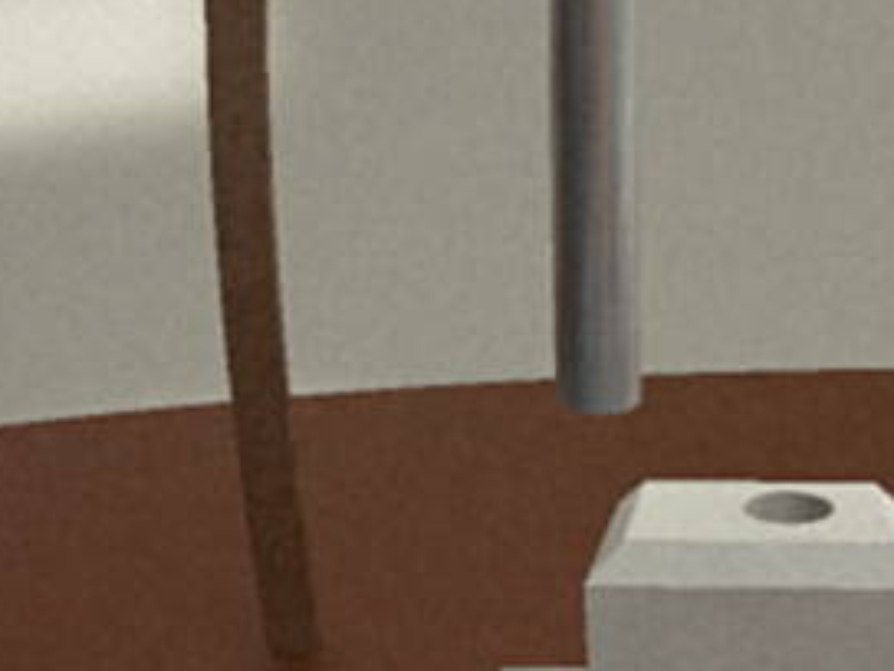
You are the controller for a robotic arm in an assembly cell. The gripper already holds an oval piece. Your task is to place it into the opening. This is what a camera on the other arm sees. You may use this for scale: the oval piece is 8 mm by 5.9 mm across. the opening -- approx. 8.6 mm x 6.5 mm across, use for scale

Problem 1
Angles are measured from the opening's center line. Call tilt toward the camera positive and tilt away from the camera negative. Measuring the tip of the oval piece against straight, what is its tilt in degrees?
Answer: -3°

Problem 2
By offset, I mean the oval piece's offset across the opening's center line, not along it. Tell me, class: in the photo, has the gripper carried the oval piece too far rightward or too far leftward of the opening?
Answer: It has carried it too far leftward.
